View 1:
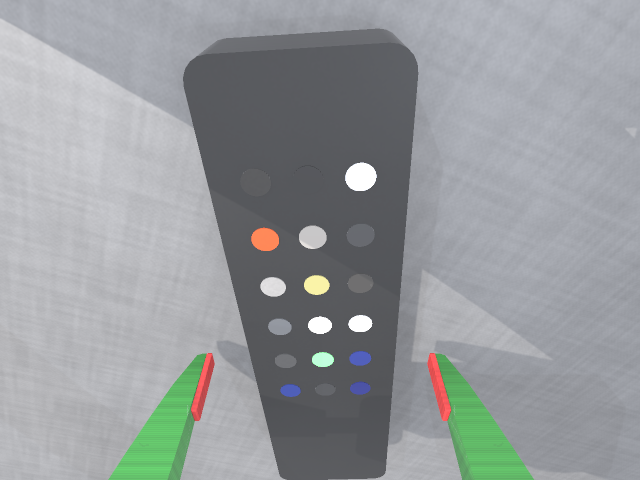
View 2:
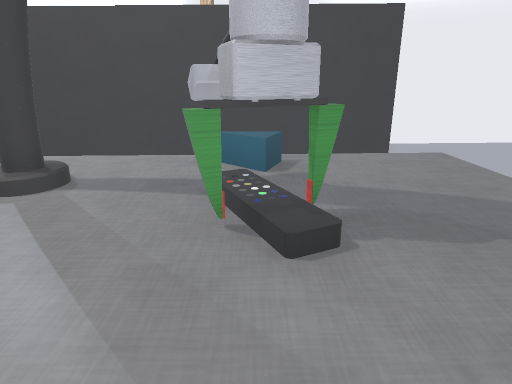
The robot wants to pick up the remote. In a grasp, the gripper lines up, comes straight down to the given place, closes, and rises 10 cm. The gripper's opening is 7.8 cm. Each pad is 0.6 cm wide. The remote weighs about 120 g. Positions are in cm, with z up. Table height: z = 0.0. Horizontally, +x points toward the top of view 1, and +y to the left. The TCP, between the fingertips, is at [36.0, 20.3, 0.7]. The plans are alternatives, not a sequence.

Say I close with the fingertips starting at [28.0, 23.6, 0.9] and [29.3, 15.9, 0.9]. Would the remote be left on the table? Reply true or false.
true

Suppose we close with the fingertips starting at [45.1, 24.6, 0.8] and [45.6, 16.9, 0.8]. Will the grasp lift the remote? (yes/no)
yes

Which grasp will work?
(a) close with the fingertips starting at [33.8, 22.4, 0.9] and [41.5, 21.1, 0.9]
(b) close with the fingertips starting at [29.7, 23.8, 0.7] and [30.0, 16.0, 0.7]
(b)

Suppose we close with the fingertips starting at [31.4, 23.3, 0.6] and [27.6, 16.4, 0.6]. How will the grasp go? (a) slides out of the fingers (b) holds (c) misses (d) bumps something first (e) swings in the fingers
a

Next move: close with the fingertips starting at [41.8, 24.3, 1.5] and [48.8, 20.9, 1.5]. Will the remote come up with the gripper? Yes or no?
No

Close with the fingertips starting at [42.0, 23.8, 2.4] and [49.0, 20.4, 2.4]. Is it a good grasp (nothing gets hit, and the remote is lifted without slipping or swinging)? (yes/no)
no

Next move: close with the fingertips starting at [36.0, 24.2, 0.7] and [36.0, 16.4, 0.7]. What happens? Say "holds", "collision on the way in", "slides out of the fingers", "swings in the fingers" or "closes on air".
holds

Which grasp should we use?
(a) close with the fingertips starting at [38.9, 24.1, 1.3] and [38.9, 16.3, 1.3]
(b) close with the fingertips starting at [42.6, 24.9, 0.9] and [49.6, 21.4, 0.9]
(a)

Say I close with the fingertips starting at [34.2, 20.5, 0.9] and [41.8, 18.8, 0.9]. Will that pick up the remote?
No.

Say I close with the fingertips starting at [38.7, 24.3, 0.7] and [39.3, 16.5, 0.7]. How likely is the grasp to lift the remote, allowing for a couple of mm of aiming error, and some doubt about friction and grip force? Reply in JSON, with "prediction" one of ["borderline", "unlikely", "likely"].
{"prediction": "likely"}
